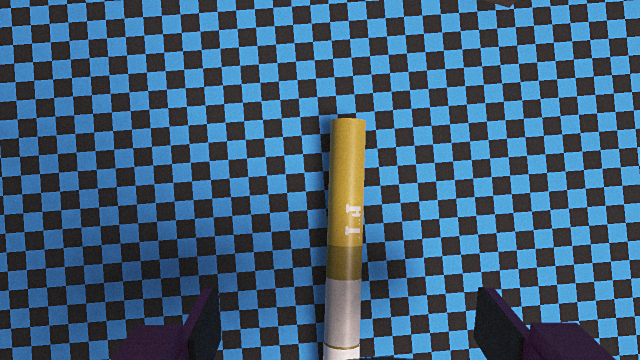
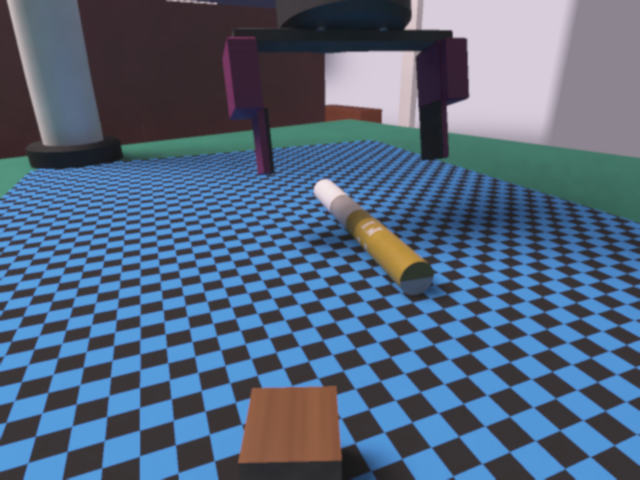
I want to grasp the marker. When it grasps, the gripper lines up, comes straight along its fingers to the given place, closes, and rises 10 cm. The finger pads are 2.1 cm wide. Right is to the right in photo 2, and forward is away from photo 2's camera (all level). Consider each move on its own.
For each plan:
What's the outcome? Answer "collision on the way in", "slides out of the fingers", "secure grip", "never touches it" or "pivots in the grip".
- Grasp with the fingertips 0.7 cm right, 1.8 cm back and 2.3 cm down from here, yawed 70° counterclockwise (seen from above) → slides out of the fingers
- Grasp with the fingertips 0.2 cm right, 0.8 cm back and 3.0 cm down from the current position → secure grip
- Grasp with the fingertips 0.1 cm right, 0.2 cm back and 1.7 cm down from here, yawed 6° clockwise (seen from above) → never touches it
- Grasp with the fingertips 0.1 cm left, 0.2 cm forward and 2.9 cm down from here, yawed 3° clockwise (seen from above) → secure grip
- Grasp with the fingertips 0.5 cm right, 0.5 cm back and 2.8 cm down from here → secure grip
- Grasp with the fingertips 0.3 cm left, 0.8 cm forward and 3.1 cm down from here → secure grip
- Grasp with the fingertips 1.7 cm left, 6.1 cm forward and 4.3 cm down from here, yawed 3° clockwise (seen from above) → collision on the way in
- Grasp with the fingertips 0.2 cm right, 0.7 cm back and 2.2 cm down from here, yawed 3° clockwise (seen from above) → slides out of the fingers
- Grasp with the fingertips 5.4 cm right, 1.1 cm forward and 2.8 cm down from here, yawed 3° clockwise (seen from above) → collision on the way in
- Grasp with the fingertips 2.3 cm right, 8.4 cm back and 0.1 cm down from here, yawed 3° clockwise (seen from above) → never touches it
